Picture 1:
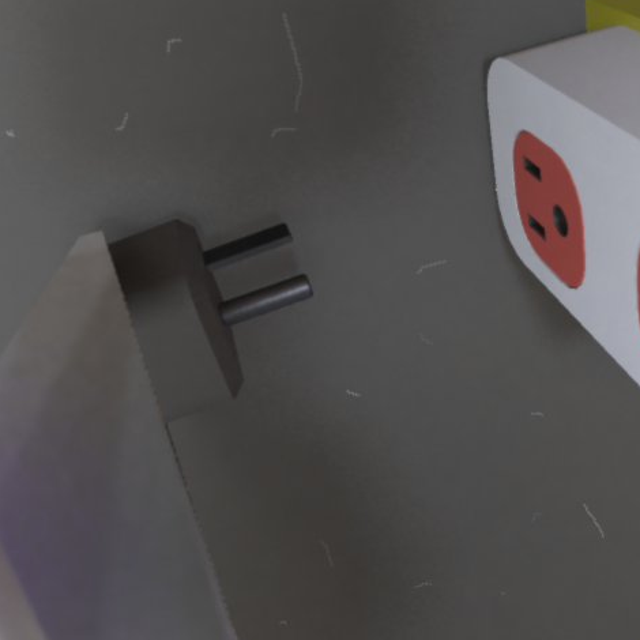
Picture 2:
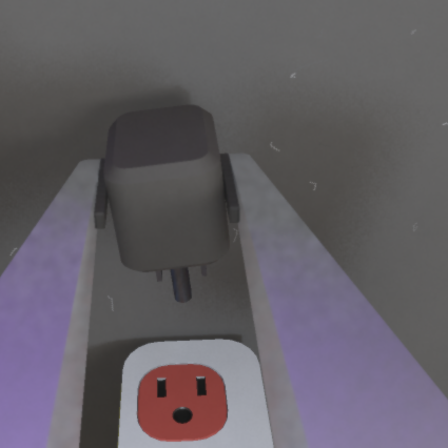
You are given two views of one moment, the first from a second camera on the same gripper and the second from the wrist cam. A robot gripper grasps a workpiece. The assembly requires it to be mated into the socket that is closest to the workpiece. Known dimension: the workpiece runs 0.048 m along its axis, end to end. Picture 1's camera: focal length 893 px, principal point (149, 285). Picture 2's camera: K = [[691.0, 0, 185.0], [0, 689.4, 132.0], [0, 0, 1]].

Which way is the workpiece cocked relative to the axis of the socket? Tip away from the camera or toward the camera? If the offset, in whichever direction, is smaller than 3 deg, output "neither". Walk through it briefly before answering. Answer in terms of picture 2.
Tip at (182, 284)
30 mm back along its center line: (168, 194)
If it were straight, that would be at (179, 193)
The difference has a component of 0.6 px away from the camera
At about 2.08 px/mm, that's 0.6 / 2.08 = 0.3 mm
Its back end leans asin(0.3 / 30) = 1° that way, so its tip points toward the camera
Answer: neither
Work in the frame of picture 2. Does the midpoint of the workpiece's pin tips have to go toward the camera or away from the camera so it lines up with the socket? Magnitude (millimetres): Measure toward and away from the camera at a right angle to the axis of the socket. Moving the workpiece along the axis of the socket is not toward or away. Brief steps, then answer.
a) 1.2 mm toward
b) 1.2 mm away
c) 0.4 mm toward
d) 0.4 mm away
Picture 2: tip at (182, 284), socket at (181, 399)
Picture 1: tip at (304, 270), socket at (546, 208)
Let g be the gap along the axis, d the offset away from picture 2's camera, and s the offset to the right in picture 2
s ≈ 1.3 mm
In picture 2 it looks 30.2 mm out along the axis: 0.66 g + 0.75 d = 30.2
In picture 1 it looks 43.7 mm out along the axis: 0.94 g + 0.29 d - 0.17 s = 43.7
Solving: g = 47.1 mm, d = -1.2 mm
Answer: b
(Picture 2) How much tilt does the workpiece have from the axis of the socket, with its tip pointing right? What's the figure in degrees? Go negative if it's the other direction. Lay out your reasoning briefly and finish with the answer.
Tip at (182, 284)
30 mm back along its center line: (168, 194)
If it were straight, that would be at (179, 193)
The difference has a component of 11.0 px left
At about 3.85 px/mm, that's 11.0 / 3.85 = 2.9 mm
Its back end leans asin(2.9 / 30) = 6° that way, so its tip points right
Answer: 6
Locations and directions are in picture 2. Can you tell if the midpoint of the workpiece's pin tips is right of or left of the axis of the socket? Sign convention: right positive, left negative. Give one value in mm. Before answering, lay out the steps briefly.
Tip at (182, 284), socket at (181, 399)
Gap along the axis ≈ 46.9 mm
Pushed straight in, it lands at (186, 402)
Its miss has a component of 4.1 px right
Scale that way ≈ 3.21 px/mm
Offset = 4.1 / 3.21 = 1.3 mm
Answer: 1.3
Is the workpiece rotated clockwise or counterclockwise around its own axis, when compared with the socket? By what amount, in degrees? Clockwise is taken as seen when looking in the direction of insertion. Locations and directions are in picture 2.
Counterclockwise, 1 deg
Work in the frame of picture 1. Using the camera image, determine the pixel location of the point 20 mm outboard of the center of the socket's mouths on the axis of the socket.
(441, 236)
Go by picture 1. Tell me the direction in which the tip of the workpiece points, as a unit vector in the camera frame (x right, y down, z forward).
[0.93, -0.34, -0.14]
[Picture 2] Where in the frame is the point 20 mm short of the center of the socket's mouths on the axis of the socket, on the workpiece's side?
(180, 352)
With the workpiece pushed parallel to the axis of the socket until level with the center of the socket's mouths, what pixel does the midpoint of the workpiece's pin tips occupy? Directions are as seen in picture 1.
(547, 204)
